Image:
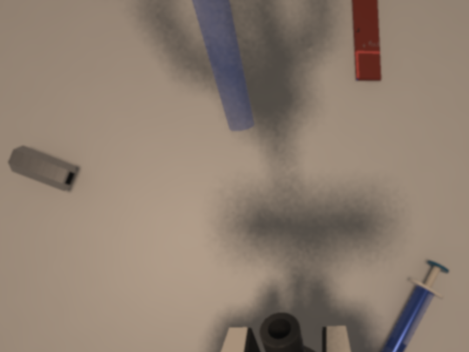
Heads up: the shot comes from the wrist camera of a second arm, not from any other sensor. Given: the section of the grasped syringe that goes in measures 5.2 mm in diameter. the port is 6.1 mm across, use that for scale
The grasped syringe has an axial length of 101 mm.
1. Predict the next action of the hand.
Swing the grasped syringe's back end 13° toward the camera, pivoting on its tip. Shift the grasped syringe 0.26 cm left and 0.43 cm toward the camera. Then guide it straight in.

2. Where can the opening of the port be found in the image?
(279, 328)

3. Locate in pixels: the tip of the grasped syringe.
(241, 126)

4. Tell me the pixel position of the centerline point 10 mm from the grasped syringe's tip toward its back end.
(226, 62)

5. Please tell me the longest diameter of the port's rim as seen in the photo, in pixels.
24

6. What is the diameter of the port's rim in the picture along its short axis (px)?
20

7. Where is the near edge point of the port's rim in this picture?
(281, 338)

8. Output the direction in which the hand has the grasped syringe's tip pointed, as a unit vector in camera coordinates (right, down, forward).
[0.15, 0.81, 0.57]

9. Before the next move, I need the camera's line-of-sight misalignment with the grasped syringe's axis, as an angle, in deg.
74

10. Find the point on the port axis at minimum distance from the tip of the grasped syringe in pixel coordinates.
(229, 143)

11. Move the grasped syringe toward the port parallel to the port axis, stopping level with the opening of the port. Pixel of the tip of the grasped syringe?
(285, 312)
